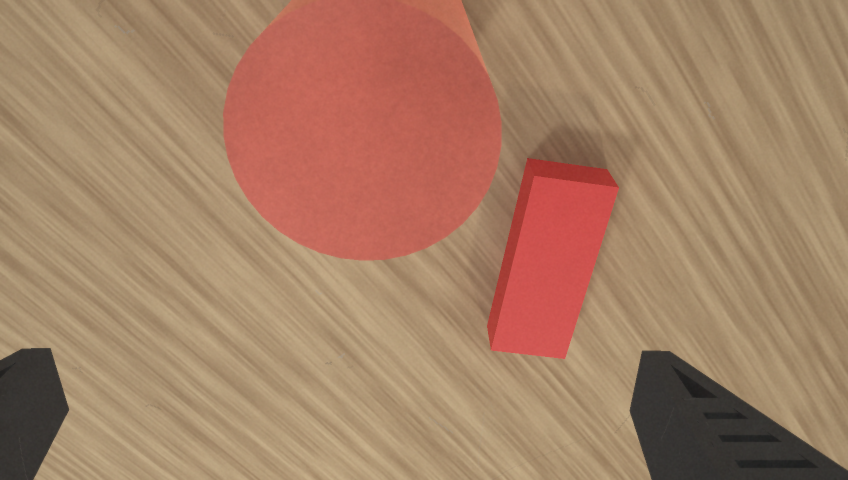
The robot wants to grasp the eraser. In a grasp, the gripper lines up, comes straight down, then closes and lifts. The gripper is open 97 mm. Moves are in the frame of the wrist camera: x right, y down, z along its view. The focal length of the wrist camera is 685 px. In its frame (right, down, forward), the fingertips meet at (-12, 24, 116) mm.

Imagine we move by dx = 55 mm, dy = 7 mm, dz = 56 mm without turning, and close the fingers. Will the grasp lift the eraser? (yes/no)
no

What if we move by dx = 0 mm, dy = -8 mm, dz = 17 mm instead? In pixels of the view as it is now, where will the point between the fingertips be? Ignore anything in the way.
(359, 321)

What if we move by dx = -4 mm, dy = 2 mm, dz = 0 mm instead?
(329, 389)
